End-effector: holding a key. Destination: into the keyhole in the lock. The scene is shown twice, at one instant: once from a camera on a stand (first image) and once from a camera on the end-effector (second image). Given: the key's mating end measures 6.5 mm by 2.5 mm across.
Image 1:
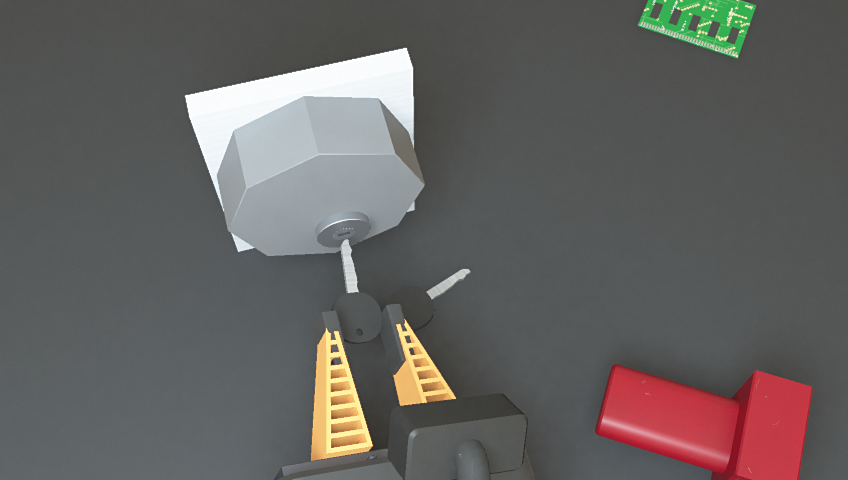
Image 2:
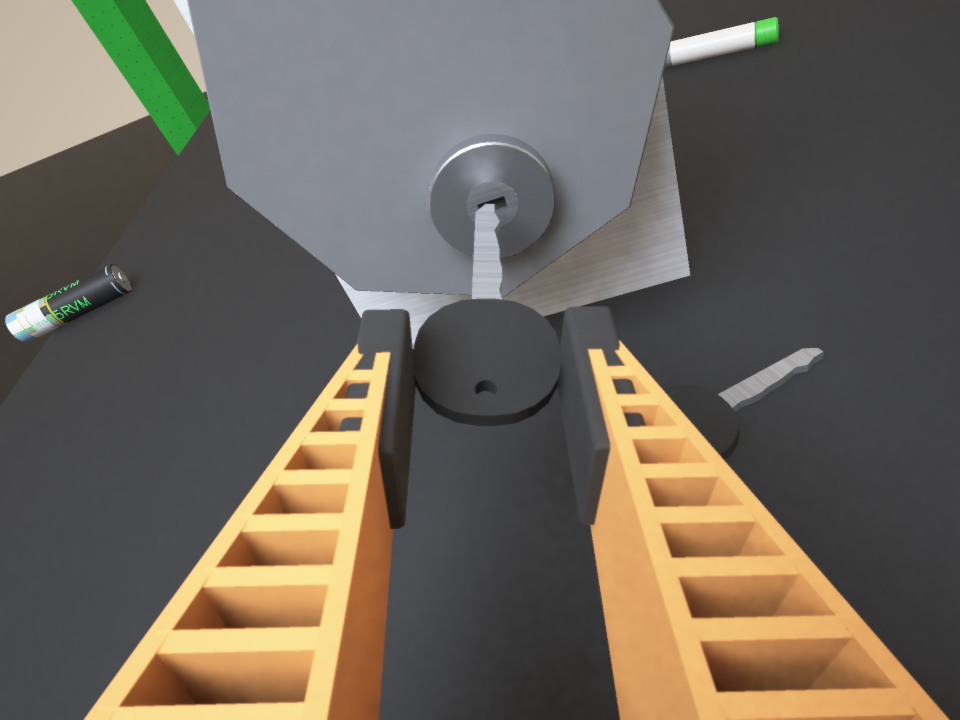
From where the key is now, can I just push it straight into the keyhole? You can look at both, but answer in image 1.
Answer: Not yet. Tilt the key's back end 7 degrees right and 10 degrees to the near side, pivoting on its tip. Roll it 19 degrees counterclockwise, as seen from its back end. Move the key 2.1 mm to the far side. Then push it straight in.
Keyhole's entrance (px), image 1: (344, 233)
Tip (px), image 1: (345, 240)
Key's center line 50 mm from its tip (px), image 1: (357, 328)
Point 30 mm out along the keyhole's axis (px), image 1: (356, 281)
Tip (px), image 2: (489, 208)
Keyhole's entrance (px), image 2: (492, 205)
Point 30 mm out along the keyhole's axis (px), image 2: (497, 274)
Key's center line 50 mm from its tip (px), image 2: (486, 383)
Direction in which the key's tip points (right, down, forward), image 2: [0.02, -0.80, 0.61]
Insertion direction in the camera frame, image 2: [-0.02, -0.66, 0.75]
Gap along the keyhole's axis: 5.3 mm
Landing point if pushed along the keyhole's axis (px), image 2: (489, 197)
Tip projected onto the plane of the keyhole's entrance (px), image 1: (343, 232)
